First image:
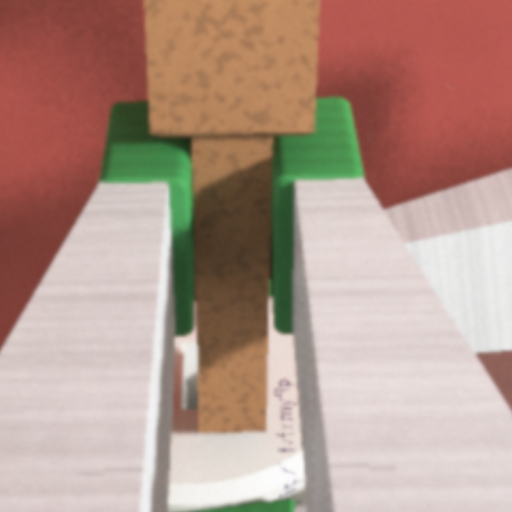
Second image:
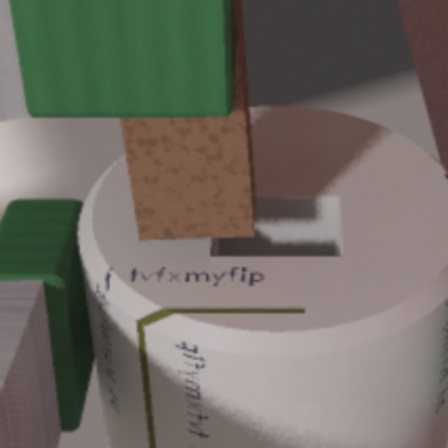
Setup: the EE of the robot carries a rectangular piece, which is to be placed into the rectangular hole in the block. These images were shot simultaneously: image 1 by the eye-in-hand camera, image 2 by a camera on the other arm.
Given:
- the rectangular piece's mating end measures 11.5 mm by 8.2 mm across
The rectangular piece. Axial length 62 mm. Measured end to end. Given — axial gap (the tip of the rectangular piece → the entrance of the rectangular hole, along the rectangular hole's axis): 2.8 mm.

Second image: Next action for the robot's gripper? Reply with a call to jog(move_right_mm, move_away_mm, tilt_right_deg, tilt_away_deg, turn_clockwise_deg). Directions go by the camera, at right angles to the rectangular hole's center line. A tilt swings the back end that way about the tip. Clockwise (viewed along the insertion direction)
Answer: jog(8.1, 1.2, 3, 1, 0)

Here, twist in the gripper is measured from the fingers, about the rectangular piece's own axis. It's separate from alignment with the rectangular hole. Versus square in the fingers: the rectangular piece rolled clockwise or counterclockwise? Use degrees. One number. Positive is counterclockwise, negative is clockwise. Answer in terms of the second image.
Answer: 0
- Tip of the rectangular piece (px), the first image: (232, 398)
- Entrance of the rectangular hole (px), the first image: (220, 374)
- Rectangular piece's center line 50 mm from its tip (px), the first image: (231, 39)
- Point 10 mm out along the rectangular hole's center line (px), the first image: (218, 313)
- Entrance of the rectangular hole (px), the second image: (276, 225)
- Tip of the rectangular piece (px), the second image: (198, 213)
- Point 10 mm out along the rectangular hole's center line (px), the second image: (276, 146)
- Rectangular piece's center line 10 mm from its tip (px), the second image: (189, 132)
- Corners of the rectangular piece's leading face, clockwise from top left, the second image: (146, 191), (255, 186), (254, 236), (139, 240)
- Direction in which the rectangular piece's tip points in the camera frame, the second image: [0.05, 0.75, 0.66]
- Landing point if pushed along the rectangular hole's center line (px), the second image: (199, 234)
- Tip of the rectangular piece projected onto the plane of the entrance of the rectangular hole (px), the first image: (232, 415)

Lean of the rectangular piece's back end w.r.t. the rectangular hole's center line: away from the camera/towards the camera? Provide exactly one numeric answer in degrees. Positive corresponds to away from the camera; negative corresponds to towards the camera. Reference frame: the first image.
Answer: -3

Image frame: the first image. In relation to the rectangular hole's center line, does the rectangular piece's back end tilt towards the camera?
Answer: Yes
